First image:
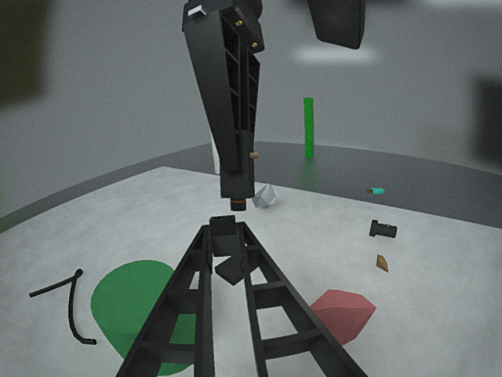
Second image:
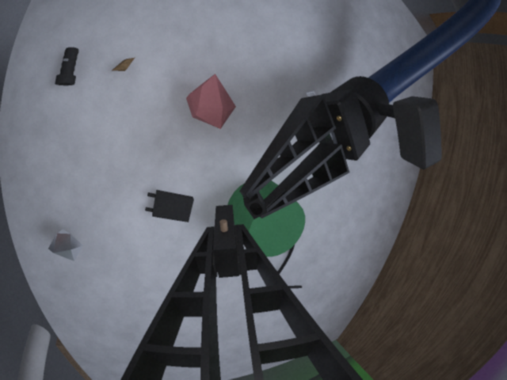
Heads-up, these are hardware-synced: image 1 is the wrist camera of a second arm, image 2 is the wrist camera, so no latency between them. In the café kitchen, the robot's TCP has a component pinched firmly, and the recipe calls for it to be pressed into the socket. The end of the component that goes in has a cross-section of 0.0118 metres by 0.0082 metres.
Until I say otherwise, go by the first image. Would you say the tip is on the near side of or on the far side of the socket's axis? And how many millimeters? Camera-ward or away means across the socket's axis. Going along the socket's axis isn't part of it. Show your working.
The first image: tip at (238, 210), socket at (222, 217)
The second image: tip at (225, 211), socket at (256, 209)
Let g be the gap along the axis, d the offset away from the first image's camera, and s the offset to the right in the first image
s ≈ 11.1 mm
In the first image it looks 4.1 mm out along the axis: 0.98 g + 0.18 d - 0.01 s = 4.1
In the second image it looks -23.1 mm across the axis (right is positive): -0.96 d - 0.29 s = -23.1
Solving: g = 0.5 mm, d = 20.7 mm
Answer: Far side, 20.7 mm

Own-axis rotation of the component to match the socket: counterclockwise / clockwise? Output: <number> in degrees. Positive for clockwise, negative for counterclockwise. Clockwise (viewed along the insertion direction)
-27
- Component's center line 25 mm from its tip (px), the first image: (237, 175)
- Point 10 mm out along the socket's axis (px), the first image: (220, 201)
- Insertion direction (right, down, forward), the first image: [0.08, 1.00, 0.05]
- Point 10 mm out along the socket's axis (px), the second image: (258, 216)
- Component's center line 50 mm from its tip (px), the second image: (226, 256)
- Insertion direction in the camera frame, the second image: [-0.12, -0.47, 0.88]
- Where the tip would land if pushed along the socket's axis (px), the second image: (225, 211)
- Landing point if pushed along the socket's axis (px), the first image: (238, 210)
